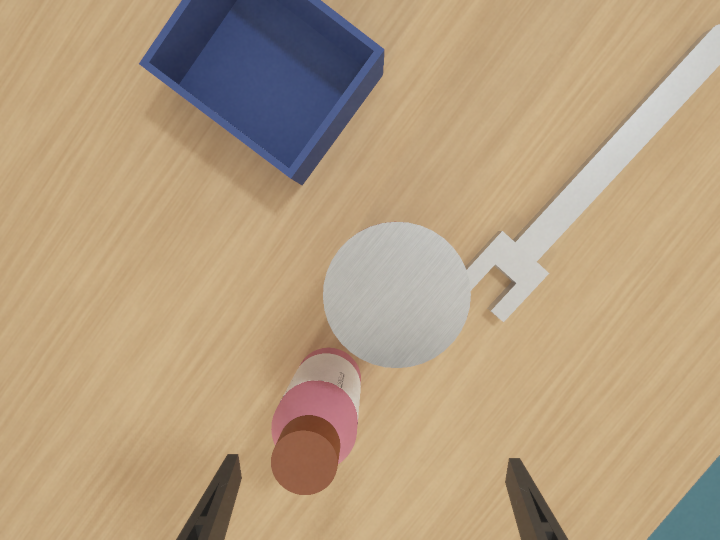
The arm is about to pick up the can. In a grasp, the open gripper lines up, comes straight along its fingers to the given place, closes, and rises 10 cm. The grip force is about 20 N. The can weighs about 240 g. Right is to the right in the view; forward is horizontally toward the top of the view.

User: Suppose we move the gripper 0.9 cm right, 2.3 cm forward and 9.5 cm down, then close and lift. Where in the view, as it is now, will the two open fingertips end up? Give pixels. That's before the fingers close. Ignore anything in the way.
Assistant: (307, 331) and (473, 332)

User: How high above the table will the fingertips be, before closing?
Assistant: 6.5 cm

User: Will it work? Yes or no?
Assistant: No
